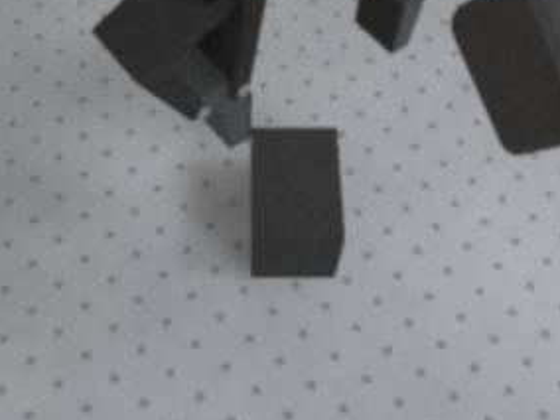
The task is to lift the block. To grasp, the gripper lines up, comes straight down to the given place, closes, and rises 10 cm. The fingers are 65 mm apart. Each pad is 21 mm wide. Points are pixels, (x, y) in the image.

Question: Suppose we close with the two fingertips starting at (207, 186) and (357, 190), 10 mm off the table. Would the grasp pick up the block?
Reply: Yes
